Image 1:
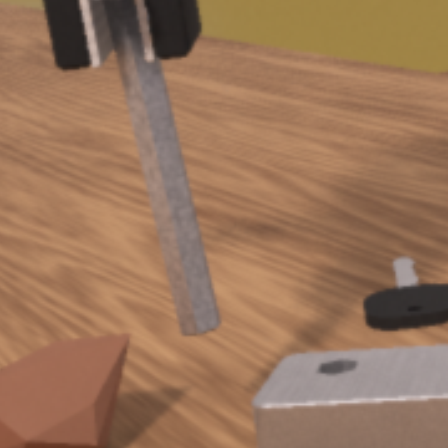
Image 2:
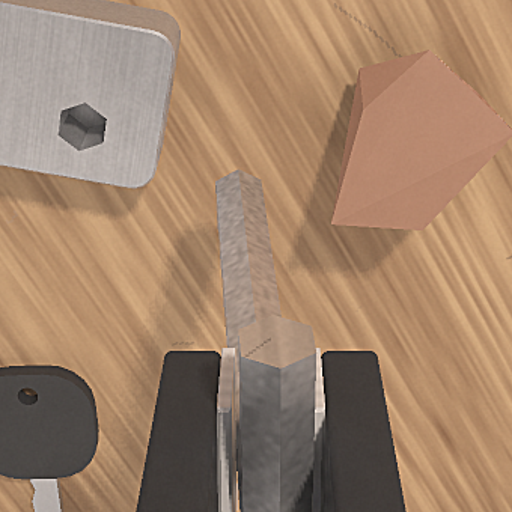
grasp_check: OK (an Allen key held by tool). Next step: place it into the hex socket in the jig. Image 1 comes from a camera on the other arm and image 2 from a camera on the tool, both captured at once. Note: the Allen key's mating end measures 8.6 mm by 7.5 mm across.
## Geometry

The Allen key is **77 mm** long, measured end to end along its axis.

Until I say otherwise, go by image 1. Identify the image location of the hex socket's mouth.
(337, 366)
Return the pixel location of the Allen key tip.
(202, 331)
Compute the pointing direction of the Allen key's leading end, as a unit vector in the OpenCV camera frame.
[0.19, 0.97, 0.13]
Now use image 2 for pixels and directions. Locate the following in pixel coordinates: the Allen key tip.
(238, 190)
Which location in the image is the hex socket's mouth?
(82, 127)
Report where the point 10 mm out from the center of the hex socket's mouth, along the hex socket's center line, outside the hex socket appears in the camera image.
(71, 149)
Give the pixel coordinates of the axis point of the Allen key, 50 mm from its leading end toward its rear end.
(260, 390)
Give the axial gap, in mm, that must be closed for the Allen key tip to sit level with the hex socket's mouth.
8 mm
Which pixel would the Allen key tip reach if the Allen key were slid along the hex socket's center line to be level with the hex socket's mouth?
(240, 169)
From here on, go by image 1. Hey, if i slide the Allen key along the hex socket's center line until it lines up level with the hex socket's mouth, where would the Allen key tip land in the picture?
(207, 369)
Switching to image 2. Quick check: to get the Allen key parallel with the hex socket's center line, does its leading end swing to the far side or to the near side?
Far side
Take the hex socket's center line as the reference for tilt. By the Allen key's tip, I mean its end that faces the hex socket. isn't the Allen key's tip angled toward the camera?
yes
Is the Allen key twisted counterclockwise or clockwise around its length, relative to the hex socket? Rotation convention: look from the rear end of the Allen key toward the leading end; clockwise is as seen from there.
Counterclockwise
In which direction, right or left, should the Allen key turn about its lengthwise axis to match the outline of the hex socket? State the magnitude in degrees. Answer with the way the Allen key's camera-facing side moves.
Right, 10.7°
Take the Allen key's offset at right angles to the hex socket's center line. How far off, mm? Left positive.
-28 mm
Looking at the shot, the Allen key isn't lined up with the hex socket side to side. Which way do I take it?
Left
